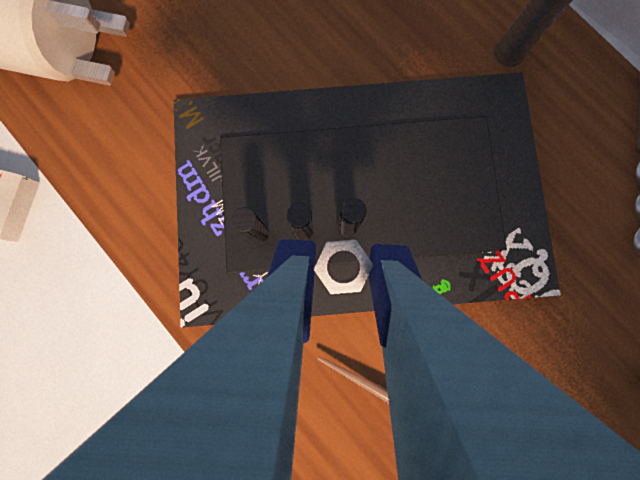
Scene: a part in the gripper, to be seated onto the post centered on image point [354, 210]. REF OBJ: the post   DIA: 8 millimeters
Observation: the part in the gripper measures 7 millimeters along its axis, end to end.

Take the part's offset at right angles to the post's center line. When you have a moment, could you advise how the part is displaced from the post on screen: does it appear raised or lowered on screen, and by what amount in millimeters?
Lowered, 18 mm
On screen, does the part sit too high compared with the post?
No
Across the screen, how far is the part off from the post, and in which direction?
5 mm to the left
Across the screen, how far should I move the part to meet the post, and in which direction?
5 mm to the right
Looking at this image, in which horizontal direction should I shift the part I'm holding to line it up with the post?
To the right.
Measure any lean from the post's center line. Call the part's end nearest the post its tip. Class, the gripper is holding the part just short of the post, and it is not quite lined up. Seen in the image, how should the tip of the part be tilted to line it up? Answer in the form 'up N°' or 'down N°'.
down 10°
